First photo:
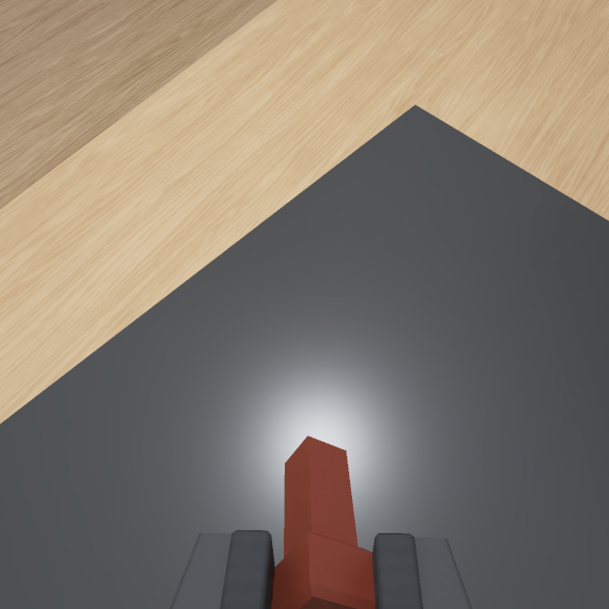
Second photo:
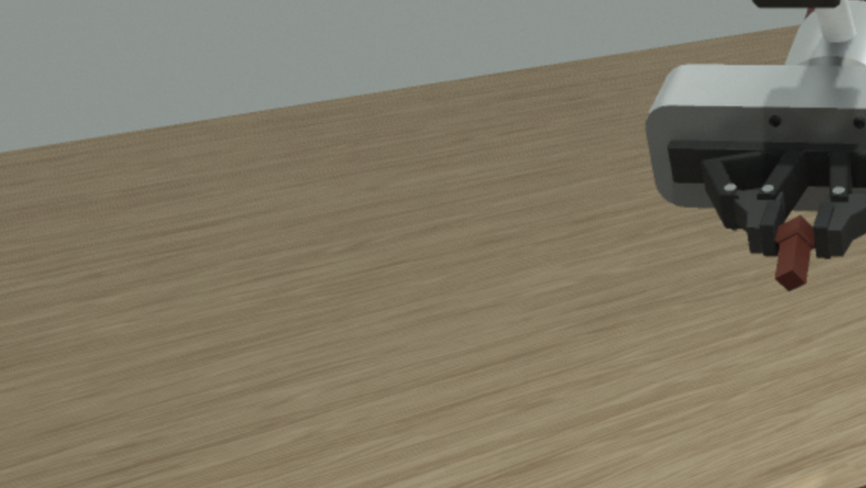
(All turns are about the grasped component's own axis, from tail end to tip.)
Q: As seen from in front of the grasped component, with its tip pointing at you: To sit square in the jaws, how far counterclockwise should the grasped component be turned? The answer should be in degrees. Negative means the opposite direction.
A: -31

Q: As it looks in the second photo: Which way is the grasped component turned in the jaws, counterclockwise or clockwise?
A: counterclockwise

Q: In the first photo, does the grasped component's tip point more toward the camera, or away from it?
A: away

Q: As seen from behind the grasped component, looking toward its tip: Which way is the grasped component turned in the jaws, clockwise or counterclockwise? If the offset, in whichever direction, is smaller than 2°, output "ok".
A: clockwise

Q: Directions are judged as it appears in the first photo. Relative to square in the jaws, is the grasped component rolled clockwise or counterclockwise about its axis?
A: clockwise
